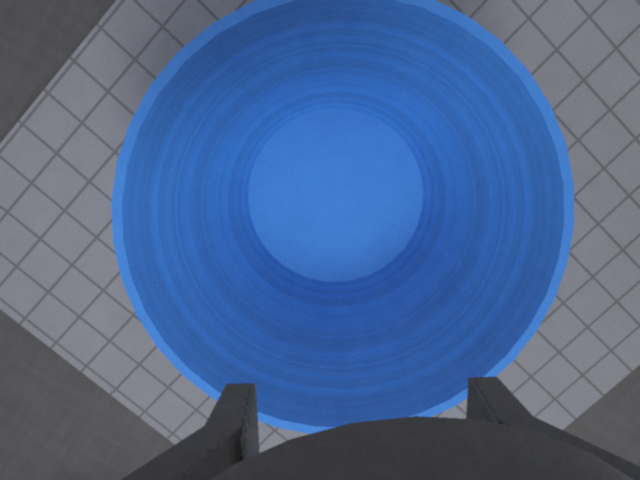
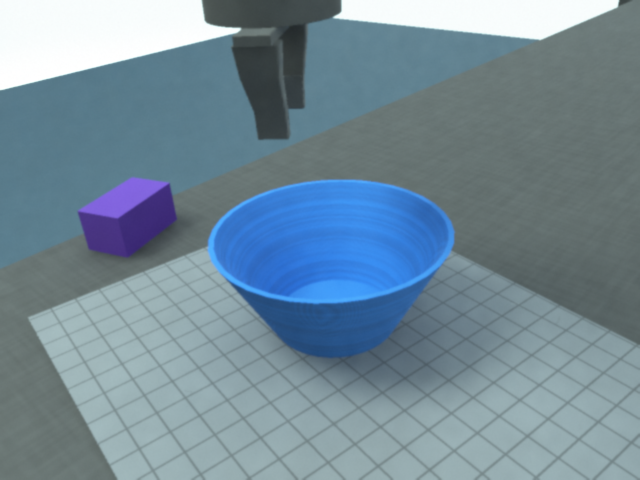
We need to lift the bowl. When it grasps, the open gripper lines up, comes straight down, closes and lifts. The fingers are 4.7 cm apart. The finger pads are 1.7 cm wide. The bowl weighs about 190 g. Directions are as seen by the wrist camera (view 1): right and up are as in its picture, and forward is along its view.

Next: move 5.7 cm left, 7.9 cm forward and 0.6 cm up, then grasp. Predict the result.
It swings in the fingers, since they grip too far from its center of mass.
